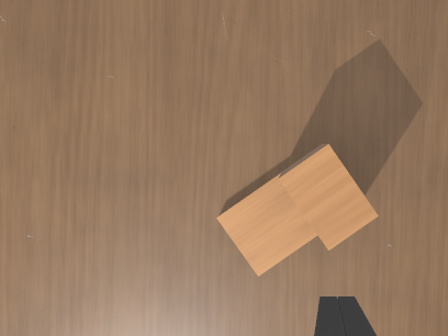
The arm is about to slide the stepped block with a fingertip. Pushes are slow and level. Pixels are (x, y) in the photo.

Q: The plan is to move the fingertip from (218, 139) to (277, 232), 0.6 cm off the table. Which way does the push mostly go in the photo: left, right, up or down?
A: down

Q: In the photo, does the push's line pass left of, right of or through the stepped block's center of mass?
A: Left of it

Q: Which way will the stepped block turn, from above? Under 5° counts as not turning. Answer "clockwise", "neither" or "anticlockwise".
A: anticlockwise
